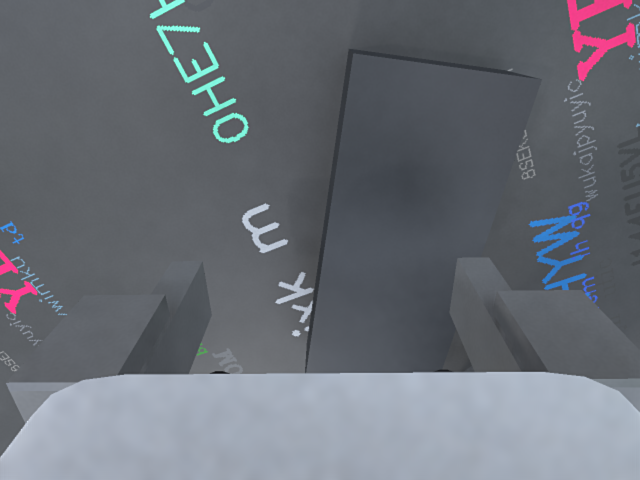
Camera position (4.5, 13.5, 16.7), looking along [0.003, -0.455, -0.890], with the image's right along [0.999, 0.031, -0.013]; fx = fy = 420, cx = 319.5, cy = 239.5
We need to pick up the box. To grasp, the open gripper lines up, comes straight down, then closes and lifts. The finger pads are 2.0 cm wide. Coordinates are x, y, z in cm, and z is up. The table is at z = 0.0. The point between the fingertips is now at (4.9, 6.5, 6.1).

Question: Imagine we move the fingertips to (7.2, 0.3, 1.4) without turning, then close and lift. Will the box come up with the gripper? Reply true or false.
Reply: true

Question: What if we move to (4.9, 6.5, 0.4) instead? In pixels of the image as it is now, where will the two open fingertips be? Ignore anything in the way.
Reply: (241, 213) and (416, 210)

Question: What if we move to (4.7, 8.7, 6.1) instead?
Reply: (191, 222) and (457, 219)
